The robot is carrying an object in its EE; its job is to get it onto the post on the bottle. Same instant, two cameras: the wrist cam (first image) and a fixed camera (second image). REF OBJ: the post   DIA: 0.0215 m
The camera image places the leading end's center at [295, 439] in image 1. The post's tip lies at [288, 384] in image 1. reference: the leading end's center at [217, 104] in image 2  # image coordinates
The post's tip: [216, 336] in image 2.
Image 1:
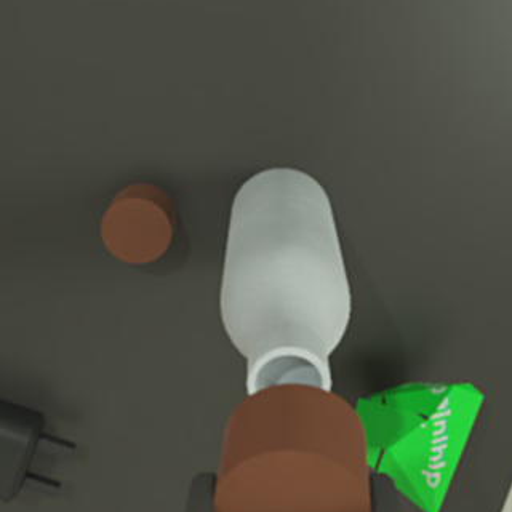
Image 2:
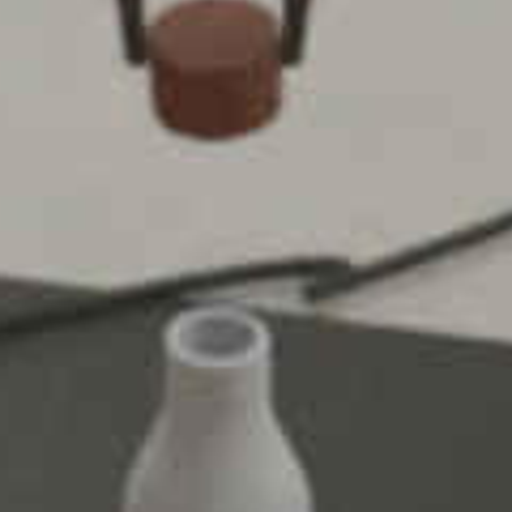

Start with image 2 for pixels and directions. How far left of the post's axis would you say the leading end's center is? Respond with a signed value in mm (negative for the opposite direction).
0

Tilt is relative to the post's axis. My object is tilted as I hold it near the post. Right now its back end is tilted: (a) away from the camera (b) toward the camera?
b

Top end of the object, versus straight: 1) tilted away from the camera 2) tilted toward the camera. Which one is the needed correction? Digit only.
1

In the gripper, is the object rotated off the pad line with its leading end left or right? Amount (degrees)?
right, 4°

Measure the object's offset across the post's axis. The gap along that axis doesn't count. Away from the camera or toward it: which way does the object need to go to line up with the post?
toward

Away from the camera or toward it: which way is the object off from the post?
away
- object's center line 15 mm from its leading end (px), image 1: [292, 498]
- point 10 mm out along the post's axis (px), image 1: [289, 407]
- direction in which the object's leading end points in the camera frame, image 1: [0.06, -0.39, 0.92]
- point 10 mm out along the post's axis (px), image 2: [216, 296]
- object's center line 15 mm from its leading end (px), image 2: [213, 43]
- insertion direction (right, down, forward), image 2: [0.03, 0.84, 0.55]
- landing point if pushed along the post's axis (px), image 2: [217, 291]
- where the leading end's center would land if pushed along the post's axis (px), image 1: [289, 325]

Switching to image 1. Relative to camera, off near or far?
Near

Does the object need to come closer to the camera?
No.
